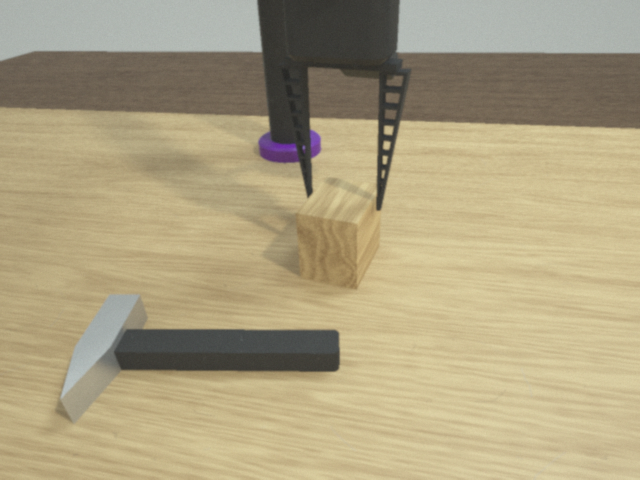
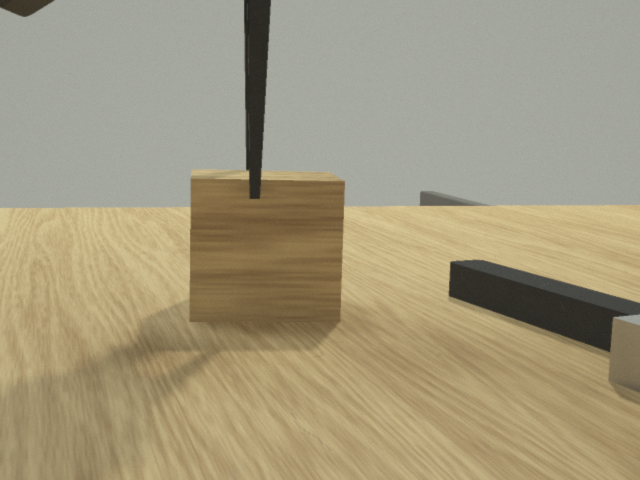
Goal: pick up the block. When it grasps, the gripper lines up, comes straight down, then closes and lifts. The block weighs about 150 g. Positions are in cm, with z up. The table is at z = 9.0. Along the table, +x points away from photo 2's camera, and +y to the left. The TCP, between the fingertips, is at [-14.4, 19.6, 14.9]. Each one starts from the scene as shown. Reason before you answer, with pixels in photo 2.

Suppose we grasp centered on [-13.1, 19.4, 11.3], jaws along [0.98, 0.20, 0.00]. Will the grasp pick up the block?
Open fingertips: [250, 248] and [266, 269]
Their height above the table: 2.3 cm
Way in: a finger hits the block at [263, 178].
Answer: No.

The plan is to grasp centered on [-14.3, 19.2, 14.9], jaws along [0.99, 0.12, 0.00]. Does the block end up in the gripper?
Open fingertips: [258, 184] and [265, 196]
Their height above the table: 5.9 cm
Way in: clear.
The fingers overlap it by 0.8 cm from their tips.
Width at the pads: 5.2 cm
Once gripped, the pads press on it head-on.
Weight: about 150 g
Center of mass: [263, 242], 0.2 cm horizontally from the middle of where it's gripped
The pads can hold that.
Answer: Yes

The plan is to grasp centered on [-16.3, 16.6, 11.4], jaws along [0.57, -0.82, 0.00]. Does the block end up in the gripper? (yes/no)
Open fingertips: [257, 275] and [363, 264]
Their height above the table: 2.4 cm
Way in: clear.
The fingers overlap it by 4.3 cm from their tips.
They meet a corner or a slope.
That's too steep for friction to hold.
Answer: no

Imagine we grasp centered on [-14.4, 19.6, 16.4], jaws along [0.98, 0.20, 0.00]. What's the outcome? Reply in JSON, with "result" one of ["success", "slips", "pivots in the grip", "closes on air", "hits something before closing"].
Open fingertips: [245, 157] and [262, 165]
Their height above the table: 7.4 cm
Way in: clear.
Between the pads: nothing. They close 0.7 cm short of it.
Answer: {"result": "closes on air"}
